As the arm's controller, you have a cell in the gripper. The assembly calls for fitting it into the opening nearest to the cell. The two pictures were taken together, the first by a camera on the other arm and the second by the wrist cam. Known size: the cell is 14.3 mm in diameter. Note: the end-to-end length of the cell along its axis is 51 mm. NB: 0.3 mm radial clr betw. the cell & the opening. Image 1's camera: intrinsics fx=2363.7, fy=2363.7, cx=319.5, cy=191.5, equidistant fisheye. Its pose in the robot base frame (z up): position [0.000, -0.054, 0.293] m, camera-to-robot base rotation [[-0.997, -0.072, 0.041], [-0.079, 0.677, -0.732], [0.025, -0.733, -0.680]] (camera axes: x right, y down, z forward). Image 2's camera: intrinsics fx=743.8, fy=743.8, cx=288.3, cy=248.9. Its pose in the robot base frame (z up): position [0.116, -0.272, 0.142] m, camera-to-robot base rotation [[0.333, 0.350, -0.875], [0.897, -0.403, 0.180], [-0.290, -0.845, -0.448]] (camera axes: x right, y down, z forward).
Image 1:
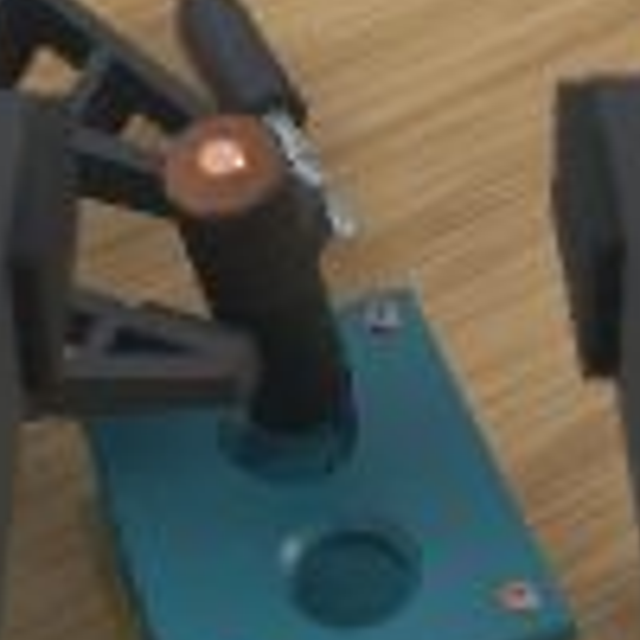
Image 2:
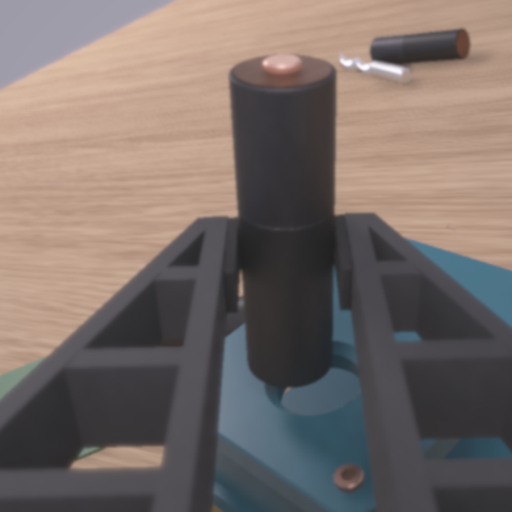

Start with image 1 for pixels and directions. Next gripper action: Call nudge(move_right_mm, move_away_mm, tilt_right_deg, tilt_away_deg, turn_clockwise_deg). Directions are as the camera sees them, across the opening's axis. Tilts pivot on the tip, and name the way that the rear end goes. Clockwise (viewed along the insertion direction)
nudge(-1.9, -3.2, 6, 10, 0)
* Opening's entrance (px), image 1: (288, 430)
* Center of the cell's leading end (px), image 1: (297, 388)
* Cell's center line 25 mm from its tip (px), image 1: (262, 284)
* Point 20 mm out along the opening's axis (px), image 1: (274, 326)
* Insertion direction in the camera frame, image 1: [0.08, 0.71, 0.70]
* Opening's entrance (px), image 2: (316, 375)
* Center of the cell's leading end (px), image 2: (290, 360)
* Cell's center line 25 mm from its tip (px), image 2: (286, 232)
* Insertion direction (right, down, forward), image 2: [0.22, 0.82, 0.52]
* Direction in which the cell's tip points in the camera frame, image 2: [0.02, 0.85, 0.53]
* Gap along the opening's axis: 4.4 mm
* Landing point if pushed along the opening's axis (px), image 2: (295, 379)
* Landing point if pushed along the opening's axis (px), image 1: (300, 410)

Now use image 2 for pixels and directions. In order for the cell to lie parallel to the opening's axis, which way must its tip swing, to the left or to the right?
Right
